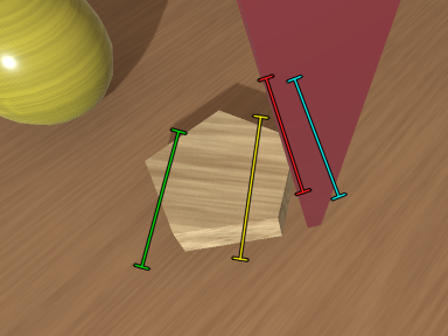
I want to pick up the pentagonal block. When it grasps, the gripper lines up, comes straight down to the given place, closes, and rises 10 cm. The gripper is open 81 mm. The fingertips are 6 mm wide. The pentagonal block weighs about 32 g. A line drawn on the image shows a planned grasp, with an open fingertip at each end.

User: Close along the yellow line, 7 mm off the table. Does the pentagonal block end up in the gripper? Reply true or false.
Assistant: true
